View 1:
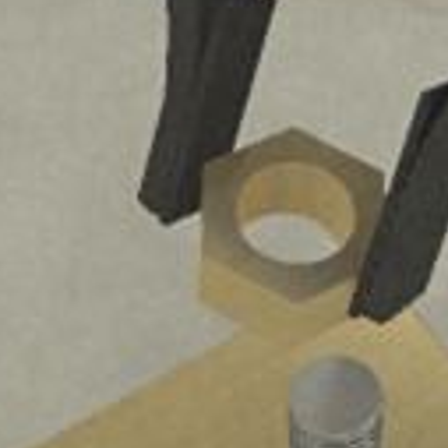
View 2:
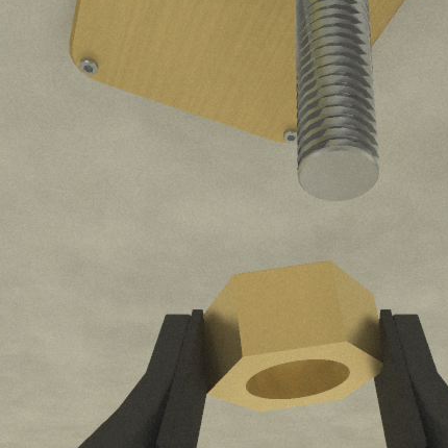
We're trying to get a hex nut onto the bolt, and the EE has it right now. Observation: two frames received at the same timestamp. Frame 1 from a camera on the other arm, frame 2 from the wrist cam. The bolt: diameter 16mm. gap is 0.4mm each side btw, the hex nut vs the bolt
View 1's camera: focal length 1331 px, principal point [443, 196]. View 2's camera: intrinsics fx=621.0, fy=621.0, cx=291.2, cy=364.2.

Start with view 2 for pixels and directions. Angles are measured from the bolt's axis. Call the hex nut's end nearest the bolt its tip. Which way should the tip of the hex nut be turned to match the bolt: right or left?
Right

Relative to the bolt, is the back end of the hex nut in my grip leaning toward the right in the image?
Yes

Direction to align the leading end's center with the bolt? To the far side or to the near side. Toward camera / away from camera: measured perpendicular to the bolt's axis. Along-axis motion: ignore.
far side
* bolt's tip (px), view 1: [335, 394]
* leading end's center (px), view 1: [286, 261]
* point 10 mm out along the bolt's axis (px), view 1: [336, 362]
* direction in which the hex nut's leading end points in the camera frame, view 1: [-0.19, 0.55, 0.81]
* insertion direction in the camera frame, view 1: [-0.07, 0.61, 0.79]
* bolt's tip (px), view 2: [338, 177]
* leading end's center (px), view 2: [286, 305]
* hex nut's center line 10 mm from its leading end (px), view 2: [294, 360]
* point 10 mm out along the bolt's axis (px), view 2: [340, 222]
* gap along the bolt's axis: 28.1 mm
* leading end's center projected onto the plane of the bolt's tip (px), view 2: [286, 170]
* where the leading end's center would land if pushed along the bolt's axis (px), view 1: [290, 359]
